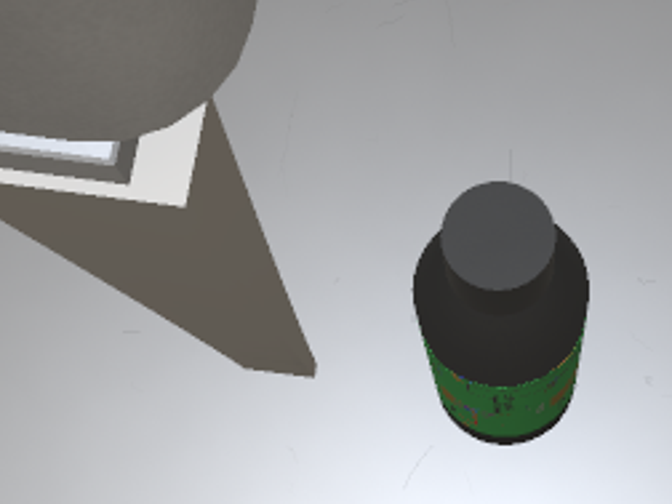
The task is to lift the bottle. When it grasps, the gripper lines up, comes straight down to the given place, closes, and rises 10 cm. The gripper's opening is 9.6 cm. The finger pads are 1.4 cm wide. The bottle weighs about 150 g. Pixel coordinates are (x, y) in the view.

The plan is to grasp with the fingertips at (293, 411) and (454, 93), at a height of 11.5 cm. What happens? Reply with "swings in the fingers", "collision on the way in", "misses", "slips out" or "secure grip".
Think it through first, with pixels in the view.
Way in: clear.
Between the pads: nothing. They close 1.0 cm to the side of it.
Answer: misses
